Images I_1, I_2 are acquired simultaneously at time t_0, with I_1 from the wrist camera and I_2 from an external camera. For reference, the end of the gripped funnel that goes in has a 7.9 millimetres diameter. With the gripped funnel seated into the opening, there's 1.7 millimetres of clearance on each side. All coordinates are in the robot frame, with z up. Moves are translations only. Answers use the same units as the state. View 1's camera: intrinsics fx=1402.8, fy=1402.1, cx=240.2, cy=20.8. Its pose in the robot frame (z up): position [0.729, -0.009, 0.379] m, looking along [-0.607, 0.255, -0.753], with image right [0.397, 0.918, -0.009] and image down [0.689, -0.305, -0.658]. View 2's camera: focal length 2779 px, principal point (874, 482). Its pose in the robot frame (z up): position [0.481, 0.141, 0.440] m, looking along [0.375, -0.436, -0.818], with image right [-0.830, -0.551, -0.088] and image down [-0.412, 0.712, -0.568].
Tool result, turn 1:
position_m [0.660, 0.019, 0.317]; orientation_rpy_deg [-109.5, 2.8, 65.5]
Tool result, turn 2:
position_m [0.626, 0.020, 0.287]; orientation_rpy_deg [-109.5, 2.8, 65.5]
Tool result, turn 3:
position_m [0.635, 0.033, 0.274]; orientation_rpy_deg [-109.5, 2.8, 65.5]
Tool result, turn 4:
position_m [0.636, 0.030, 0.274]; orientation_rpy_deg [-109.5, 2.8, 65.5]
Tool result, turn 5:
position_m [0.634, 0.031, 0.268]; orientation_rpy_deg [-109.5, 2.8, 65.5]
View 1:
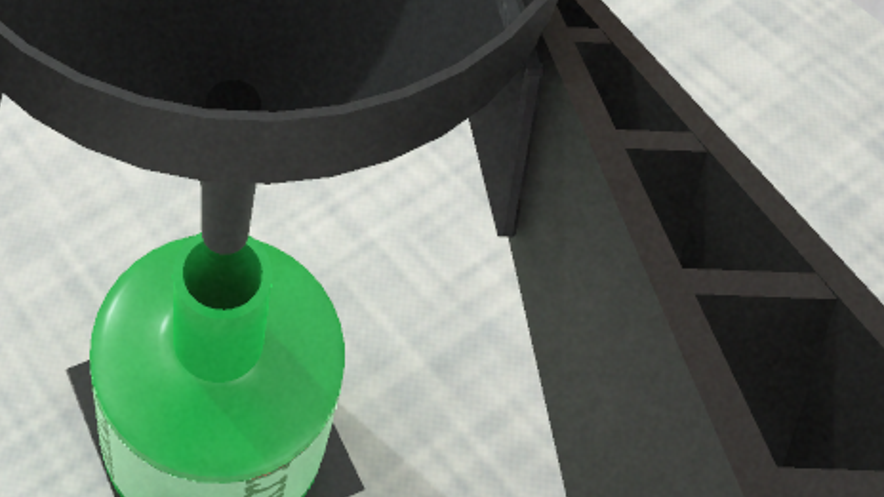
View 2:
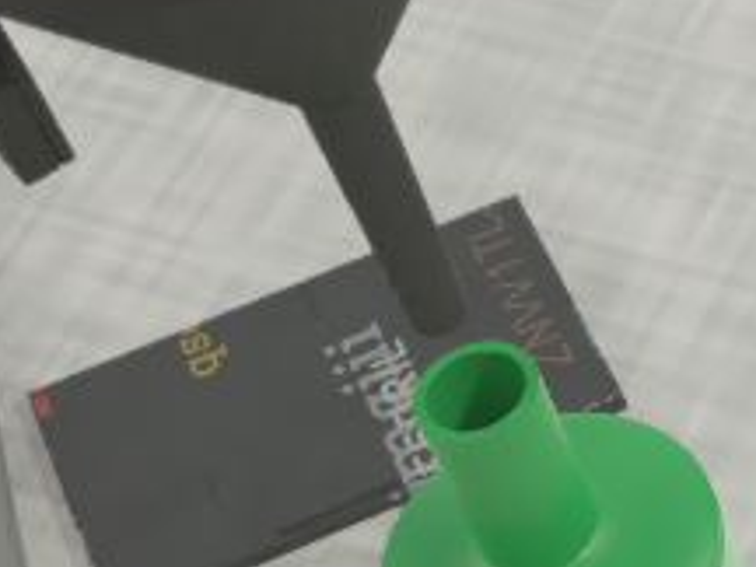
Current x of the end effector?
0.634

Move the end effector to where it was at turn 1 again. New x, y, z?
[0.660, 0.019, 0.317]

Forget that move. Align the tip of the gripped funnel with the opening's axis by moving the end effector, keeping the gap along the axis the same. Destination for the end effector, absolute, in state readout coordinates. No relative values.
[0.634, 0.031, 0.268]

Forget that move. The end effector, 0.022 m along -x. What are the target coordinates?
[0.612, 0.031, 0.268]
